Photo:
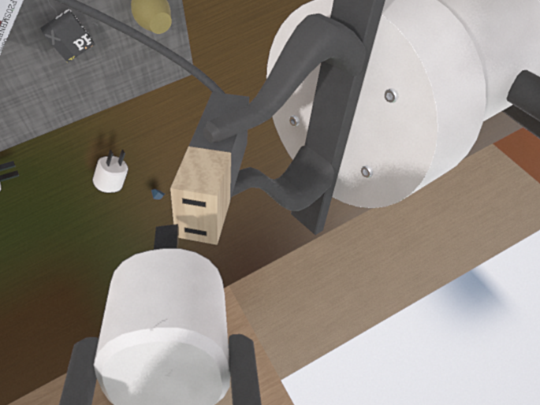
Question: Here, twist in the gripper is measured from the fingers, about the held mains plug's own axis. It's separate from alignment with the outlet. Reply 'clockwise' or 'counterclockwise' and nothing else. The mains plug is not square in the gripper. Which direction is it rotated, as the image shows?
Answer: counterclockwise

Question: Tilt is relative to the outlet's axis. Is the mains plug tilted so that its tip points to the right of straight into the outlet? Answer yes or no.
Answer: no

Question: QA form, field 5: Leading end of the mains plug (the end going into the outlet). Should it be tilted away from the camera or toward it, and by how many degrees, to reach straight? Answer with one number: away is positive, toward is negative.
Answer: -15°

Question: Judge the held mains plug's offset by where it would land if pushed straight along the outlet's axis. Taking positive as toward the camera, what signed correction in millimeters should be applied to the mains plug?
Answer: +4.2 mm

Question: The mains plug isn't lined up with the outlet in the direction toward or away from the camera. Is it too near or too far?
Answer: Too far

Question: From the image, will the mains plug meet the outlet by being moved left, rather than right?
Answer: No

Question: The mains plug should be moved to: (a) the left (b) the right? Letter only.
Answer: b

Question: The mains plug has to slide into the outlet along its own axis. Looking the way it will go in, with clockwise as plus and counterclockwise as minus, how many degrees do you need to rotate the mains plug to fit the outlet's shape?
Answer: +9°
